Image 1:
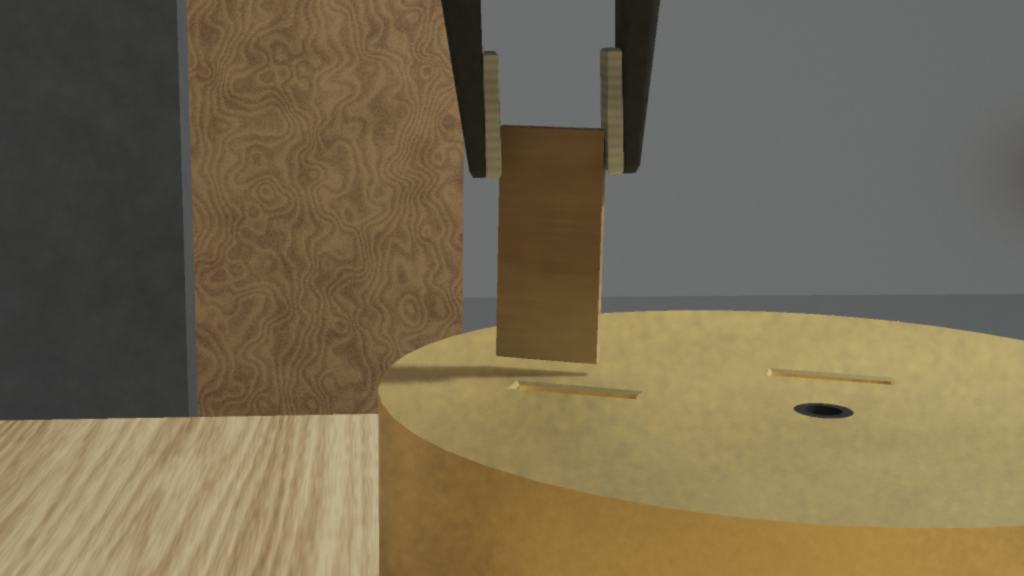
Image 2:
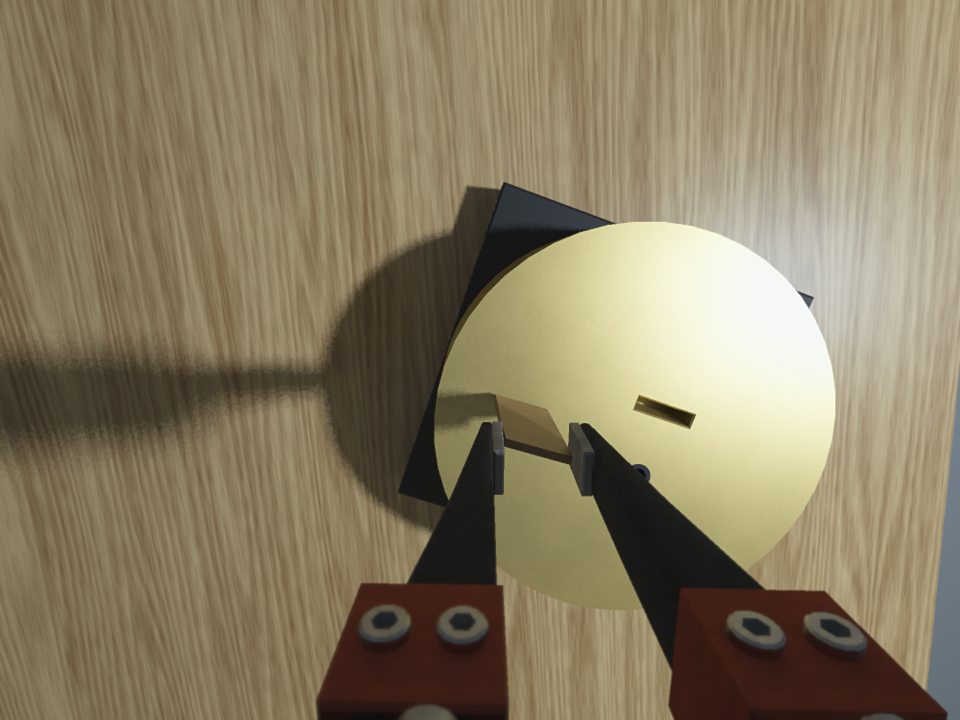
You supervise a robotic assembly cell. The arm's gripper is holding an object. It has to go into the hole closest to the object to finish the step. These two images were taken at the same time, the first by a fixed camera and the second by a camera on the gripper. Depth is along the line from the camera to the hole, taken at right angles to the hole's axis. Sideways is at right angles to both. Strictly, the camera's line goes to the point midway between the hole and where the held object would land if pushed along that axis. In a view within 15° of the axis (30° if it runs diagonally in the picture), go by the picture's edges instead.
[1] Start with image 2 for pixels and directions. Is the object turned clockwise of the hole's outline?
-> No.
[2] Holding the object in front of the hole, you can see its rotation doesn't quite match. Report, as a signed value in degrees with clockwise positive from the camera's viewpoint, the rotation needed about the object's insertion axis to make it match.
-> +2 degrees
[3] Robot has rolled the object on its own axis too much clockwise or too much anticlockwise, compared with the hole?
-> anticlockwise
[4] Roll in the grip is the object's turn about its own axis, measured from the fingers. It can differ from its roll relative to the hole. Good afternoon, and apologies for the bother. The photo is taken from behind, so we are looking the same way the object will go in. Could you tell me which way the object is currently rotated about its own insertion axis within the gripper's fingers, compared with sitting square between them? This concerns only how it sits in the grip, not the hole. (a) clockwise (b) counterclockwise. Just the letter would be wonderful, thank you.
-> a
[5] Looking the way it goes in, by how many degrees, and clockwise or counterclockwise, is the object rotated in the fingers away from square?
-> It's rotated 16° clockwise away from square.
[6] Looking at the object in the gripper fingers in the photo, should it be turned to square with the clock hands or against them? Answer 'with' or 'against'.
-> against
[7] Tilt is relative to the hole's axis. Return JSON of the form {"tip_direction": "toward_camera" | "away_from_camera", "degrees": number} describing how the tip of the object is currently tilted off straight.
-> {"tip_direction": "toward_camera", "degrees": 2}
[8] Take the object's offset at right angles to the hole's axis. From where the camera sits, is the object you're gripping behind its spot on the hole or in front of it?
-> In front
